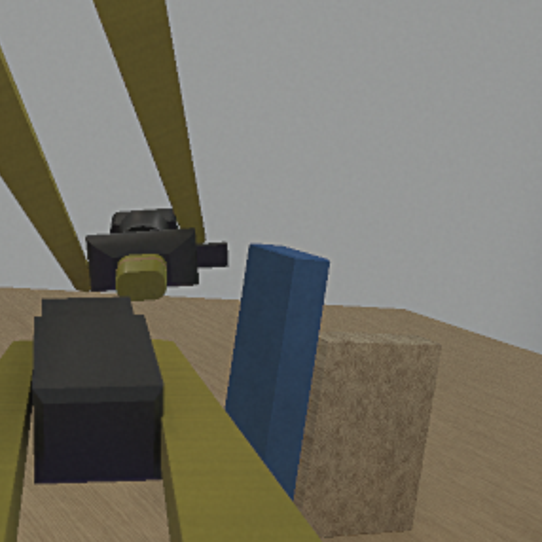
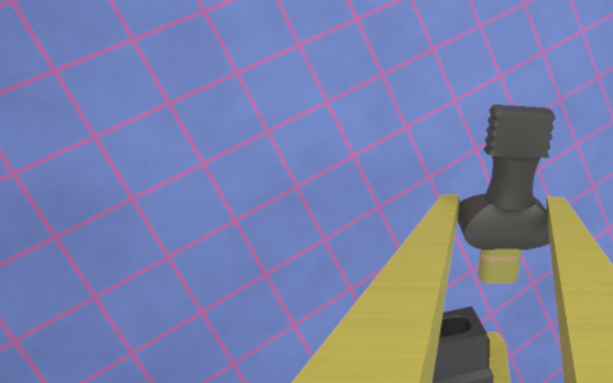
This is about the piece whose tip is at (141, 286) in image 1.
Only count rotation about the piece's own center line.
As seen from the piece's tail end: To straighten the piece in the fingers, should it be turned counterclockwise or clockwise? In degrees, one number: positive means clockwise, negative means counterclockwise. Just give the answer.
16
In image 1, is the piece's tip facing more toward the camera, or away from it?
toward
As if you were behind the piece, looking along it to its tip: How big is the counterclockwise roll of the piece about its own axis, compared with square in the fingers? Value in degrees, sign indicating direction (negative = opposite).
16
